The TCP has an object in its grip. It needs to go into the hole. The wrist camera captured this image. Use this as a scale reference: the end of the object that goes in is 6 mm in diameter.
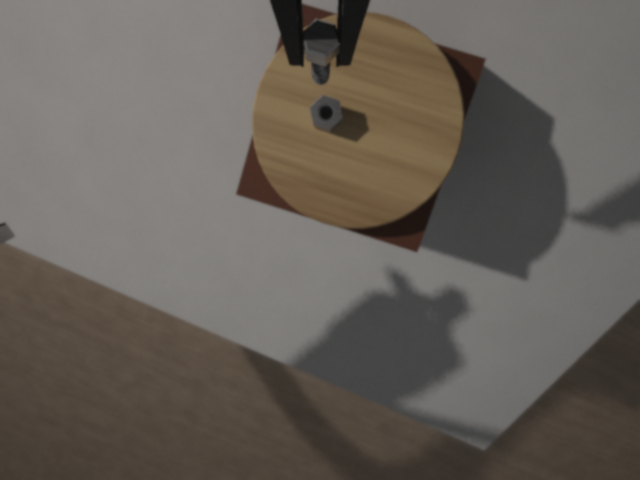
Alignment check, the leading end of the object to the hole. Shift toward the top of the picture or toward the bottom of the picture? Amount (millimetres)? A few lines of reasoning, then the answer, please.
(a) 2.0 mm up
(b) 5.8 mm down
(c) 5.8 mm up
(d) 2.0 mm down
Leading end at (320, 76), hole at (326, 112)
Gap along the axis ≈ 52.1 mm
Pushed straight in, it lands at (329, 107)
Its miss has a component of 4.5 px toward the top of the picture
Scale that way ≈ 2.25 px/mm
Offset = 4.5 / 2.25 = 2.0 mm
Answer: d
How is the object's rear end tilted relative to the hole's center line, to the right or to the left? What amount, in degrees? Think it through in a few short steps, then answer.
Leading end at (320, 76)
20 mm back along its center line: (320, 48)
If it were straight, that would be at (315, 56)
The difference has a component of 5.5 px to the right
At about 3.54 px/mm, that's 5.5 / 3.54 = 1.6 mm
Its rear end leans asin(1.6 / 20) = 5° that way, so its leading end points to the left
Answer: right, 5°
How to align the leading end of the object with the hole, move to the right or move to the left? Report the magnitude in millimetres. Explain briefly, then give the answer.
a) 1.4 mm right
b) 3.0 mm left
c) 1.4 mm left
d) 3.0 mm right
Leading end at (320, 76), hole at (326, 112)
Gap along the axis ≈ 52.1 mm
Pushed straight in, it lands at (329, 107)
Its miss has a component of 3.1 px to the right
Scale that way ≈ 2.17 px/mm
Offset = 3.1 / 2.17 = 1.4 mm
Answer: c
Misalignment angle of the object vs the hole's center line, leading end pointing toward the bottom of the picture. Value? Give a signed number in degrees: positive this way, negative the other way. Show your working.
Leading end at (320, 76)
20 mm back along its center line: (320, 48)
If it were straight, that would be at (315, 56)
The difference has a component of 8.6 px toward the top of the picture
At about 3.73 px/mm, that's 8.6 / 3.73 = 2.3 mm
Its rear end leans asin(2.3 / 20) = 7° that way, so its leading end points toward the bottom of the picture
Answer: +7
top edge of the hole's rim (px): (326, 105)
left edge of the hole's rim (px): (319, 112)
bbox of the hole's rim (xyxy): [319, 105, 333, 119]
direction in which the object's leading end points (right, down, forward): [0.00, -0.01, 1.00]
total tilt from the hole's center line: 8°
